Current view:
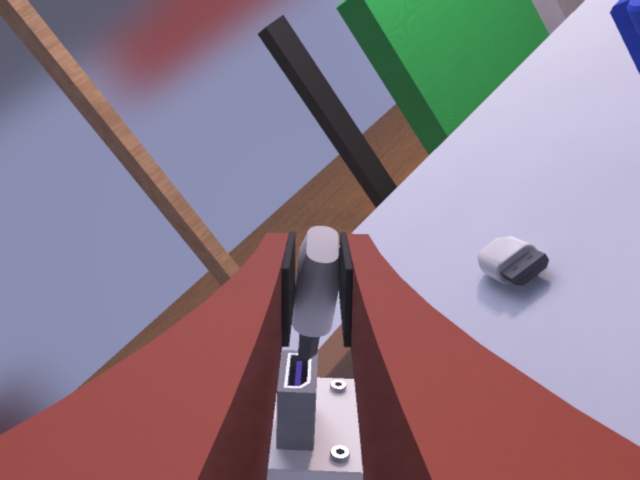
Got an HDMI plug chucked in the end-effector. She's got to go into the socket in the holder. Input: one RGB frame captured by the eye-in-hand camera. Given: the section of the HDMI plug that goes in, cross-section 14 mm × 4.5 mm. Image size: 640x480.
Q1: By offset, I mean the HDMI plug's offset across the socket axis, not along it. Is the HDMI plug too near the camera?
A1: Yes

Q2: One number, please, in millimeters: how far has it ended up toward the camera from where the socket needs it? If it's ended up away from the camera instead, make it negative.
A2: +4 mm

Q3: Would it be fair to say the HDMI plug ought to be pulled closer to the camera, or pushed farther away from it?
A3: pushed

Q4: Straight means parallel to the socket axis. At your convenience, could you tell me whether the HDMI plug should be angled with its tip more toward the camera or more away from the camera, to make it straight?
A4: Toward

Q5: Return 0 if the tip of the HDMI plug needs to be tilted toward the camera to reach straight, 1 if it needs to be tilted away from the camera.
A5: 0

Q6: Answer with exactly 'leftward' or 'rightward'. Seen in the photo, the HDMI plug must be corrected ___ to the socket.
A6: leftward

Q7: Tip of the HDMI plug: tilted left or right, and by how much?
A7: Left by 4°

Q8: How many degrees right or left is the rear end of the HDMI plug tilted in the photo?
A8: 4° right.

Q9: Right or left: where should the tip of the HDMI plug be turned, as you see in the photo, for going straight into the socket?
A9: right
